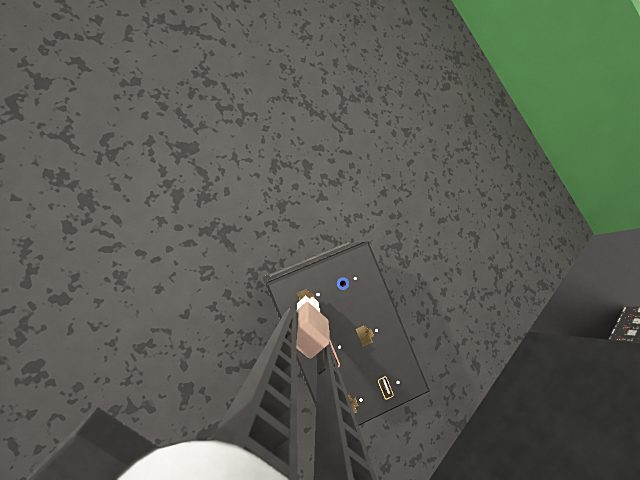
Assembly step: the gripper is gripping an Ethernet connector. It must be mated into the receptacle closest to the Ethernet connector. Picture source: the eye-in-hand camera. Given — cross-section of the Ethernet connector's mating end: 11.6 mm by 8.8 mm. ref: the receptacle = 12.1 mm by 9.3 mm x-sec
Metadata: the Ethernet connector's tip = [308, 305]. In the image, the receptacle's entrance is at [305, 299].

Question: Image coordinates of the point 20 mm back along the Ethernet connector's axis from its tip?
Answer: [308, 324]
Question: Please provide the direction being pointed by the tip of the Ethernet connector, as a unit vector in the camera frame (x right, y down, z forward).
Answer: [-0.03, -0.28, 0.96]
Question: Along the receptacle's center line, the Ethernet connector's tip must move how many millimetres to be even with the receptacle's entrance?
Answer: Unclear from nearly end-on: probably 10 to 31 mm. A look from the side would settle it.
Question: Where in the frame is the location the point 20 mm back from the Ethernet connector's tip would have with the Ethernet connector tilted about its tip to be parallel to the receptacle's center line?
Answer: [311, 311]
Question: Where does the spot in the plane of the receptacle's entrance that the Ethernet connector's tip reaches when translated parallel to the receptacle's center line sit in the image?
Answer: [307, 301]
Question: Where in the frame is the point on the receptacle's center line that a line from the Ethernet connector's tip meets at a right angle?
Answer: [306, 303]
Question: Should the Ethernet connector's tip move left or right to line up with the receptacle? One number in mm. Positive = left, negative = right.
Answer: 1
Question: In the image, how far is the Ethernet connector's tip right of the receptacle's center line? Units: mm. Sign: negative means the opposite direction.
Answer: 1
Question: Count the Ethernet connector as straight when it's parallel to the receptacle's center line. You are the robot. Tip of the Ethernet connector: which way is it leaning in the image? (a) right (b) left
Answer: a
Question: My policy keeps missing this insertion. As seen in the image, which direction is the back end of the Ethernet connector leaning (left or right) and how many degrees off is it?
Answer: Left, 3 degrees
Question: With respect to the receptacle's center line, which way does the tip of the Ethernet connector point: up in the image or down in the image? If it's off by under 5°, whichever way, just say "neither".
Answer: Up
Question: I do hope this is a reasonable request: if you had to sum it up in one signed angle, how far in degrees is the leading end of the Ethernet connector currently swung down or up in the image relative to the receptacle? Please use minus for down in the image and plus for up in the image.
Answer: +19°
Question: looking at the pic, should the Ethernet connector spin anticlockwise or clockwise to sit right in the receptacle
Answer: clockwise
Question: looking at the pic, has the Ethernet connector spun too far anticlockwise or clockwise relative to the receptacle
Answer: anticlockwise
